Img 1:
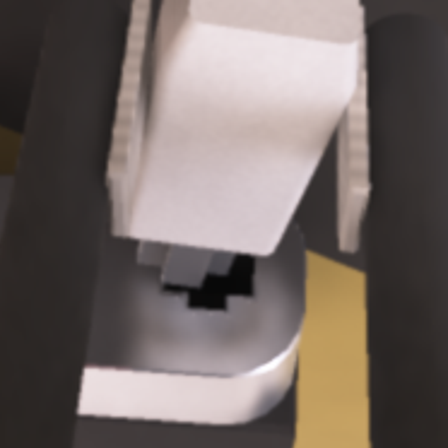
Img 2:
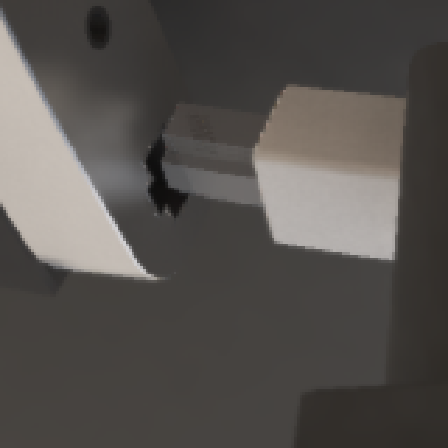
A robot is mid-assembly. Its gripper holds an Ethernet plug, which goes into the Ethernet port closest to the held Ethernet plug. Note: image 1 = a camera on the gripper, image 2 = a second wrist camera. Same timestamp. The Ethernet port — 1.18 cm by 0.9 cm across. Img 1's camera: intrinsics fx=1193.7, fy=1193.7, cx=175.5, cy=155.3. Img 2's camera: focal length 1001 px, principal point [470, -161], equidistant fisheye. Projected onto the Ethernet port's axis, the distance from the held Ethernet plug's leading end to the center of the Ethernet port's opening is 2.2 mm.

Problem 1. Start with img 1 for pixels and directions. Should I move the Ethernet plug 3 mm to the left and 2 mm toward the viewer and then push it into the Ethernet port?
Not yet. That move goes the wrong way. Swing the Ethernet plug's tail end 9° to the left, pivoting on its tip. Move the Ethernet plug 3 mm to the right and 2 mm toward the viewer. Then slide it straight in.
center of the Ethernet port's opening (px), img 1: [209, 270]
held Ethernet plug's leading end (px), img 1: [183, 247]
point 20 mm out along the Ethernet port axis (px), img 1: [211, 197]
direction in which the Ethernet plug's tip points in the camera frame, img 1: [-0.14, 0.49, 0.86]
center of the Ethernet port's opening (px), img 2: [169, 175]
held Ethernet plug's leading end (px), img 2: [179, 147]
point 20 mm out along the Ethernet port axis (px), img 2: [296, 181]
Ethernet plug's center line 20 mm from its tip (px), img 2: [313, 168]
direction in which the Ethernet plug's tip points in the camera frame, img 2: [-0.98, -0.05, 0.17]
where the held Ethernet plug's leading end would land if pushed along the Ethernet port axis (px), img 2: [165, 147]
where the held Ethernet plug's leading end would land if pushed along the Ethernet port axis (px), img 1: [183, 254]
